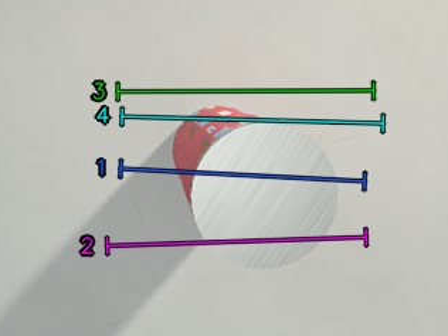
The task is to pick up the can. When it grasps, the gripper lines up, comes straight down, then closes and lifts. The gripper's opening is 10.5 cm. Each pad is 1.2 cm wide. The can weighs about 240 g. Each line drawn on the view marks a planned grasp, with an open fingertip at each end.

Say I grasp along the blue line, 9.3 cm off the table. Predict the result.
It's held firmly, and lifts cleanly.
